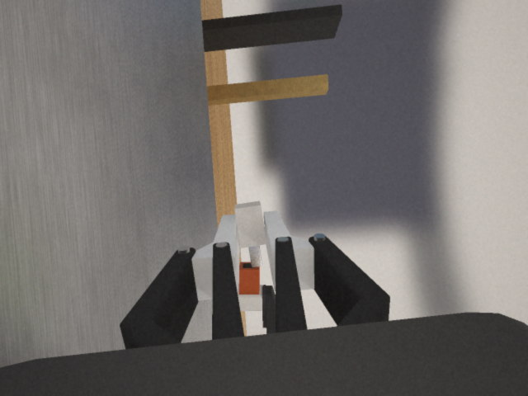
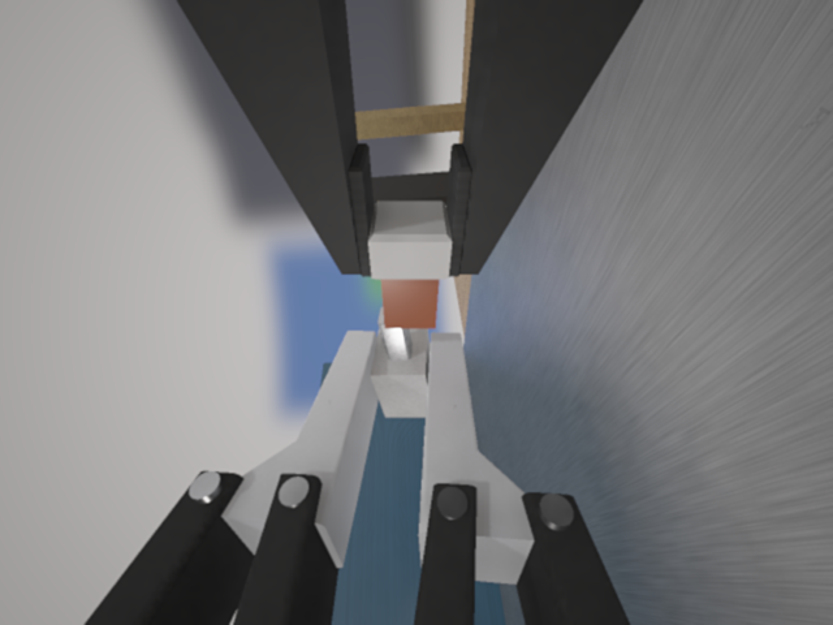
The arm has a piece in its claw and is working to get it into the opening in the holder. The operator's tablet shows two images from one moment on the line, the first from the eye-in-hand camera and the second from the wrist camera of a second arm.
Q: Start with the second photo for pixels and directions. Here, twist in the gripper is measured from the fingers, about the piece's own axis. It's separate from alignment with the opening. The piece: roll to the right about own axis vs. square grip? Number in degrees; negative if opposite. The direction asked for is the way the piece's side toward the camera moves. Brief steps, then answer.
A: Across its tip, its midline runs from (378, 315) to (404, 314)
Square in the fingers, that would run from (378, 314) to (404, 314)
So it's rolled about 0°
Answer: 0
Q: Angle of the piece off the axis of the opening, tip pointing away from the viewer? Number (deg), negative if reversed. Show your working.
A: Tip at (391, 314)
30 mm back along its center line: (408, 385)
If it were straight, that would be at (395, 387)
The difference has a component of 0.7 px away from the viewer
At about 2.88 px/mm, that's 0.7 / 2.88 = 0.2 mm
Its rear end leans asin(0.2 / 30) = 0° that way
Answer: 0
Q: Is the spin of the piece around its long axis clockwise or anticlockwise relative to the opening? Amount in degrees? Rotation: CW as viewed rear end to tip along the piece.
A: anticlockwise, 4°
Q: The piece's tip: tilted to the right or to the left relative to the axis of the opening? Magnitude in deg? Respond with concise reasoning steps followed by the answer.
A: Tip at (391, 314)
30 mm back along its center line: (408, 385)
If it were straight, that would be at (395, 387)
The difference has a component of 13.2 px to the right
At about 3.38 px/mm, that's 13.2 / 3.38 = 3.9 mm
Its rear end leans asin(3.9 / 30) = 7° that way, so its tip points to the left
Answer: left, 7°
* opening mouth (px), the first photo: (249, 265)
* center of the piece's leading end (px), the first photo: (256, 265)
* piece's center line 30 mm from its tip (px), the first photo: (248, 212)
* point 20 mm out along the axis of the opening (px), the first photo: (248, 231)
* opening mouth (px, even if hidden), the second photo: (410, 311)
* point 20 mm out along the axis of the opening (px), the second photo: (410, 364)
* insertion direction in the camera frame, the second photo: [0.00, -0.72, -0.70]
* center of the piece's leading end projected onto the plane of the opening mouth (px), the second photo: (391, 312)
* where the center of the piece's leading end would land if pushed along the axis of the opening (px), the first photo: (256, 265)
